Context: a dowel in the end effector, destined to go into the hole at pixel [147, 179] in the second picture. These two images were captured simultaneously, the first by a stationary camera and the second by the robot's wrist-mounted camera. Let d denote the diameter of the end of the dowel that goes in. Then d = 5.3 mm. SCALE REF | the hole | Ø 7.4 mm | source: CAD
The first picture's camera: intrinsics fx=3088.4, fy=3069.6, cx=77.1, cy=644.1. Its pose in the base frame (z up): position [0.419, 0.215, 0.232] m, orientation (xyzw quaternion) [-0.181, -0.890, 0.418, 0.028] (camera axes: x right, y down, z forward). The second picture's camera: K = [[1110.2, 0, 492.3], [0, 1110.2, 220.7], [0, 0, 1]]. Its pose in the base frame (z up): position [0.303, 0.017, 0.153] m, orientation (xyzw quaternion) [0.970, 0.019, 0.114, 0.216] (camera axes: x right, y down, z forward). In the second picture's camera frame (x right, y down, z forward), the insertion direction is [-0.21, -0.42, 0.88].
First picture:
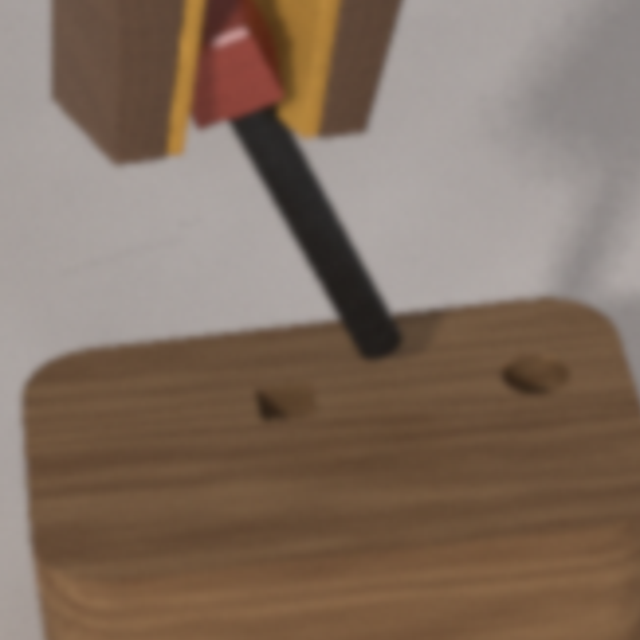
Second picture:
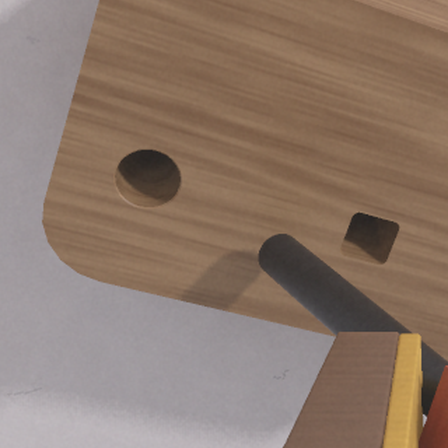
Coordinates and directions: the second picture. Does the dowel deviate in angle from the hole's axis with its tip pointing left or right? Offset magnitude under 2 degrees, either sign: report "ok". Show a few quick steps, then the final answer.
Tip at (278, 254)
30 mm back along its center line: (403, 359)
If it were straight, that would be at (292, 393)
The difference has a component of 111.3 px right
At about 10.18 px/mm, that's 111.3 / 10.18 = 10.9 mm
Its tail end leans asin(10.9 / 30) = 21° that way, so its tip points left
So: left
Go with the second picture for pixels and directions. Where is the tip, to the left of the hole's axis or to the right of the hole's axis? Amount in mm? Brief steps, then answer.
Tip at (278, 254), hole at (147, 179)
Gap along the axis ≈ 4.4 mm
Pushed straight in, it lands at (277, 238)
Its miss has a component of 130.5 px right
Scale that way ≈ 8.52 px/mm
Offset = 130.5 / 8.52 = 15.3 mm
So: right, 15.3 mm
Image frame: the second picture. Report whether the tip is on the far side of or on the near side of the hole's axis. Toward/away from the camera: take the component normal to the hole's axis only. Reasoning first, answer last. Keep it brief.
The second picture: tip at (278, 254), hole at (147, 179)
The first picture: tip at (379, 342), hole at (535, 373)
Let g be the gap along the axis, d the offset away from the second picture's camera, and s the offset to the right in the second picture
s ≈ 15.3 mm
In the second picture it looks 6.5 mm out along the axis: 0.39 g + 0.91 d - 0.13 s = 6.5
In the first picture it looks 3.8 mm out along the axis: 0.81 g + 0.54 d - 0.24 s = 3.8
Solving: g = 4.2 mm, d = 7.5 mm
So: far side
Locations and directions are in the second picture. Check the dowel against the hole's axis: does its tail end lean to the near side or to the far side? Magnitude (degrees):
near side, 5 degrees
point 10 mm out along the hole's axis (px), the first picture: (535, 299)
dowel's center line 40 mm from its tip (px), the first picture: (244, 98)
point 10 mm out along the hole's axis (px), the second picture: (142, 214)
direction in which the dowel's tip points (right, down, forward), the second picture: [-0.56, -0.33, 0.76]
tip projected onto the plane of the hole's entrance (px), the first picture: (381, 374)
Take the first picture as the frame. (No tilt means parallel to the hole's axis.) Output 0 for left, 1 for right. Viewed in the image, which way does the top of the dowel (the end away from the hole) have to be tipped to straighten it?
1
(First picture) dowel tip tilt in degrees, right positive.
18
